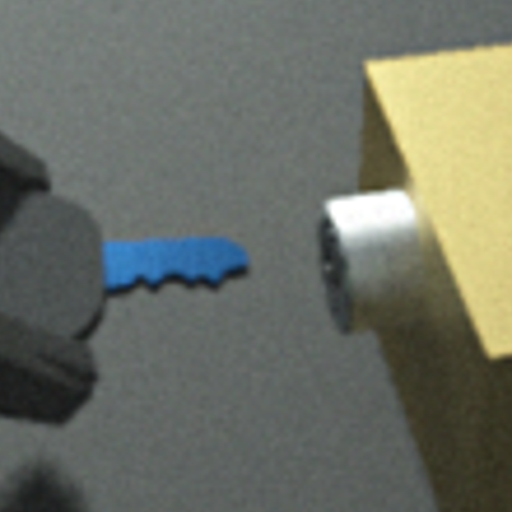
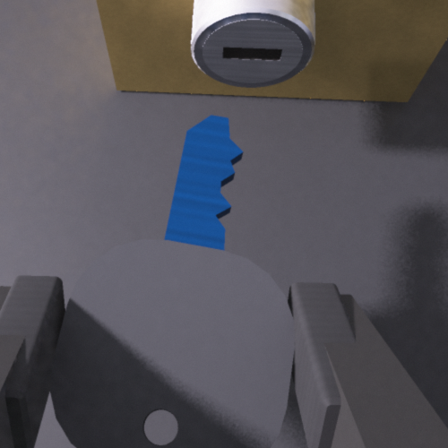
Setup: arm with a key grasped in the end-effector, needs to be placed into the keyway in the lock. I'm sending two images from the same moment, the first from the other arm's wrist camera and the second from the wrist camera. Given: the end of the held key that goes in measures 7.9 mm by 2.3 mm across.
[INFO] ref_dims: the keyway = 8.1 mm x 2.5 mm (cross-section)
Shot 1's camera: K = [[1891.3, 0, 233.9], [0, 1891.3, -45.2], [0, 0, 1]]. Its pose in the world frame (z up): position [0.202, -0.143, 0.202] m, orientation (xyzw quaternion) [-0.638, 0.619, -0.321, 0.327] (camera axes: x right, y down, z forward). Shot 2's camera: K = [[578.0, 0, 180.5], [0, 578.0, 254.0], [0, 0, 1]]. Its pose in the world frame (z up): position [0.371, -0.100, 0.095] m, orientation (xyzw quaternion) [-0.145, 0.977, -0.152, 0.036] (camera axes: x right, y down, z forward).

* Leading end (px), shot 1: [247, 263]
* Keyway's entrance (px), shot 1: [332, 268]
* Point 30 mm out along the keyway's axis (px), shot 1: [103, 302]
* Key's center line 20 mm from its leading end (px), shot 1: [95, 271]
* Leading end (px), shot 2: [219, 120]
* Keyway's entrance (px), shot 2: [251, 53]
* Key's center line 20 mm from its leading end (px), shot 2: [192, 259]
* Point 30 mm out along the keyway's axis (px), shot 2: [245, 258]
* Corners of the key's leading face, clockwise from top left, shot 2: [211, 114], [228, 117], [227, 126], [210, 123]
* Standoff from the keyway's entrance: 1.03 cm
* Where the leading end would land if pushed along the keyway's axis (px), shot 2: [222, 56]
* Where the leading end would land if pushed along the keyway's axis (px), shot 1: [324, 251]
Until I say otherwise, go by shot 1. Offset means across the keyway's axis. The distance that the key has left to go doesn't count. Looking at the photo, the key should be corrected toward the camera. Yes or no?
Yes
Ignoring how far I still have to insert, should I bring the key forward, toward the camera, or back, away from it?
I should bring it forward.
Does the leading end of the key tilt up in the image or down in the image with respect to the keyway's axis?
Down
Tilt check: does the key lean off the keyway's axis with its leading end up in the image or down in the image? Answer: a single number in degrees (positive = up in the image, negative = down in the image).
-4.9
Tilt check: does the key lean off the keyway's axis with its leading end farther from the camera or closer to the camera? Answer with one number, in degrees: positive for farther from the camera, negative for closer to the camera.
-4.9
